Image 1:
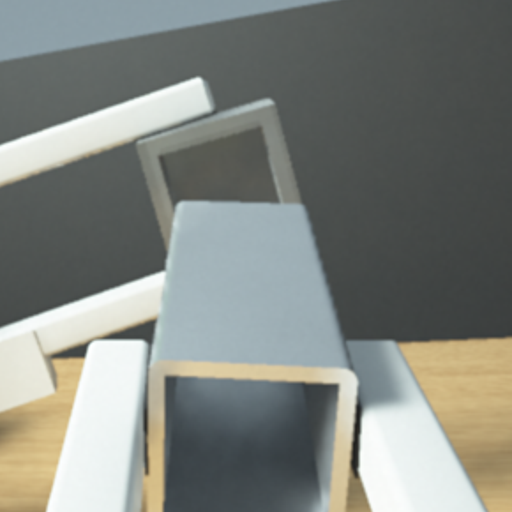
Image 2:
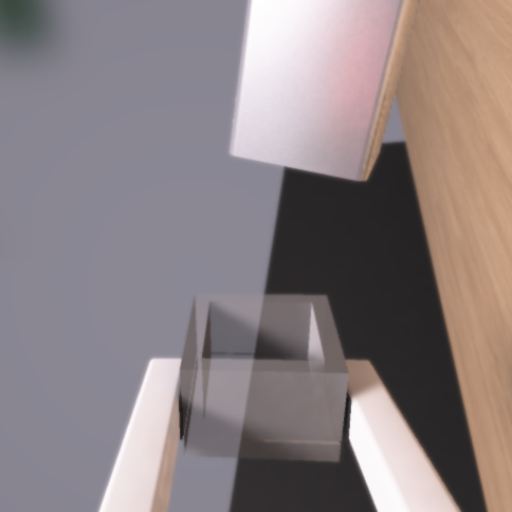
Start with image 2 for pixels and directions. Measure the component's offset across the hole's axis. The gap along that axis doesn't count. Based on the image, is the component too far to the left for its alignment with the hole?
No

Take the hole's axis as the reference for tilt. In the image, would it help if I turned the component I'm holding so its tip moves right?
Yes

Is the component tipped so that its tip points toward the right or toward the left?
Its tip points toward the left.

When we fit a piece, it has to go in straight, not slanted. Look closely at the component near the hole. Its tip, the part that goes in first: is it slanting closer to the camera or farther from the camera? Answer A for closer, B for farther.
B

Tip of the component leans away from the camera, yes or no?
Yes
